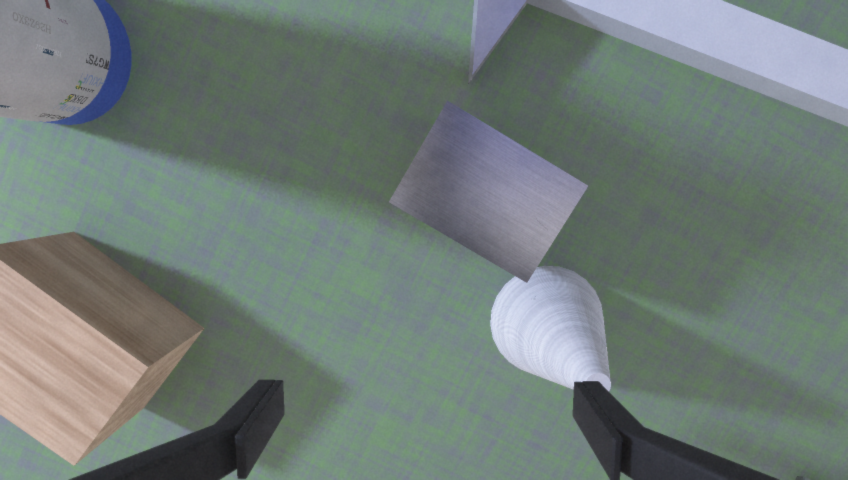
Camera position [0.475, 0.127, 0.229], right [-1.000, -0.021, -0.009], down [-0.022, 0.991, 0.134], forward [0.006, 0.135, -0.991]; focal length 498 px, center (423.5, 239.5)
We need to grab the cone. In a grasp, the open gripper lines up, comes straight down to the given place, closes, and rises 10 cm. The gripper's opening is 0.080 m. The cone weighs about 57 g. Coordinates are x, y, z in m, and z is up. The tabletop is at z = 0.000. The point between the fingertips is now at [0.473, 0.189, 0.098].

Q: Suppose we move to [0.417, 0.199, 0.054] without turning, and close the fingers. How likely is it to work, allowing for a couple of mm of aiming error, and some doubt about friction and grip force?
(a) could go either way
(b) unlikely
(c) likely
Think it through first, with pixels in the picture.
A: Open fingertips: [473, 372] and [692, 373]
Their height above the table: 0.054 m
Way in: clear.
The fingers overlap it by 0.018 m from their tips.
Width at the pads: 0.018 m
Once gripped, the pads press on it about 15° from head-on.
Weight: about 57 g
Center of mass: [558, 335], 0.003 m horizontally from the middle of where it's gripped
The pads can hold that.
Answer: c
